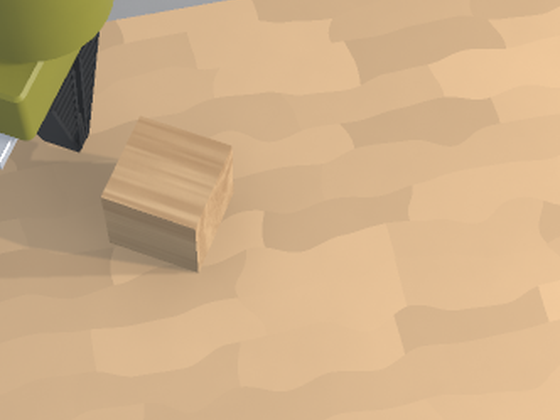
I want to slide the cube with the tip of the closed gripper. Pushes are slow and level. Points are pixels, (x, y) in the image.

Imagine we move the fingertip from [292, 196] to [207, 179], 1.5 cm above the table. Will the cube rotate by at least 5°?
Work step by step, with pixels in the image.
In the image, it goes mostly left.
The center of mass is at [169, 195]. Projected to the push's height, it's at [170, 201].
The push's line passes above the center of mass.
Pushing left, above the center of mass, turns it counterclockwise.
Answer: Yes.
